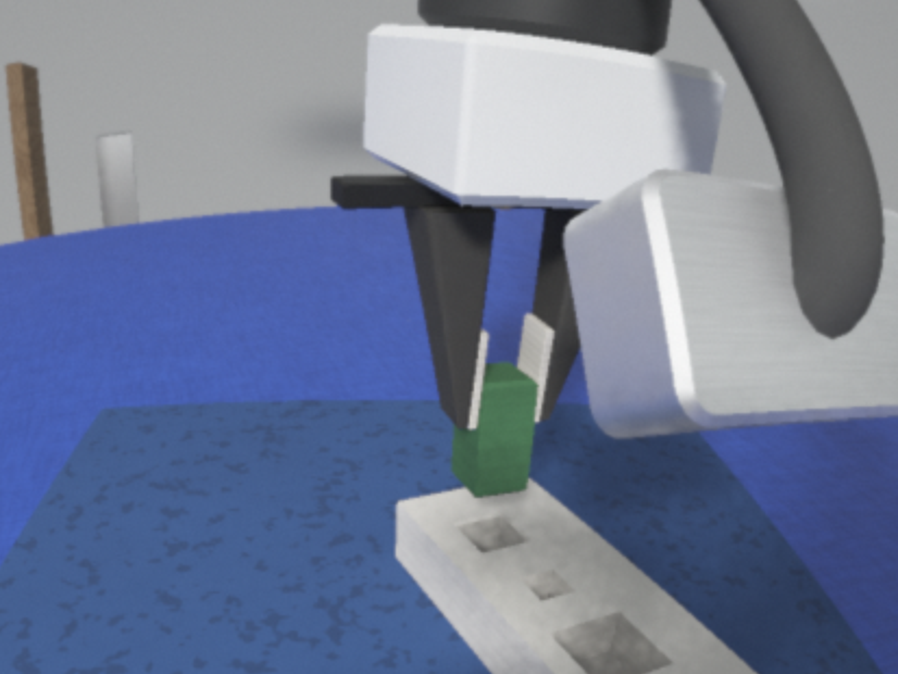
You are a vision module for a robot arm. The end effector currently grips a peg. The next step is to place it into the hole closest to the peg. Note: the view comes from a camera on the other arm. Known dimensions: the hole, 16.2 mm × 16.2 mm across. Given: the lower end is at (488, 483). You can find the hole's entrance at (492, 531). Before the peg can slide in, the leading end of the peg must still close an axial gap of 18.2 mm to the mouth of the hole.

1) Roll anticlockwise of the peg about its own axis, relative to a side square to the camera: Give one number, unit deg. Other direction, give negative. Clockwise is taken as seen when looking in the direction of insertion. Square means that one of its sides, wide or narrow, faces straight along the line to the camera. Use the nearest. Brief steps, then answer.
Across its lower end, its midline runs from (465, 486) to (509, 480)
Square to the camera, that would run from (463, 481) to (512, 485)
So it's rolled about 28° anticlockwise
Answer: 28
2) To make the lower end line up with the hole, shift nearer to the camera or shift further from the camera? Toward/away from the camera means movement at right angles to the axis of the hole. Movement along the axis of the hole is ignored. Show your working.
Lower end at (488, 483), hole at (492, 531)
Gap along the axis ≈ 18.2 mm
Pushed straight in, it lands at (482, 538)
Its miss has a component of 8.1 px nearer to the camera
Scale that way ≈ 1.78 px/mm
Offset = 8.1 / 1.78 = 4.6 mm
Answer: further
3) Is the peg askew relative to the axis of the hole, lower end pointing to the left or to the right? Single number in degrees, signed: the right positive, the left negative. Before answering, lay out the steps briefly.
Lower end at (488, 483)
30 mm back along its center line: (496, 382)
If it were straight, that would be at (496, 382)
The difference has a component of 0.0 px to the right
At about 3.83 px/mm, that's 0.0 / 3.83 = 0.0 mm
Its upper end leans asin(0.0 / 30) = 0° that way
Answer: 0
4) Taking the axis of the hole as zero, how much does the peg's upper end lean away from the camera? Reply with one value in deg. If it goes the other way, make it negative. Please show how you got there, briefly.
If it were straight, the peg would be seen about 62° from end-on
It's seen about 62° from end-on
Its upper end leans 62 - 62 = 0°
Answer: 0
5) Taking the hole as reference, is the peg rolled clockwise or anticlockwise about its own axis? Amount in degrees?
clockwise, 5°
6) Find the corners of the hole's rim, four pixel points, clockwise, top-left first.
(455, 523), (501, 513), (530, 539), (482, 551)
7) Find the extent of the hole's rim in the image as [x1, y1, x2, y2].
[455, 513, 530, 551]
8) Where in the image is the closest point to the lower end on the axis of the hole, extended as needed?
(498, 477)
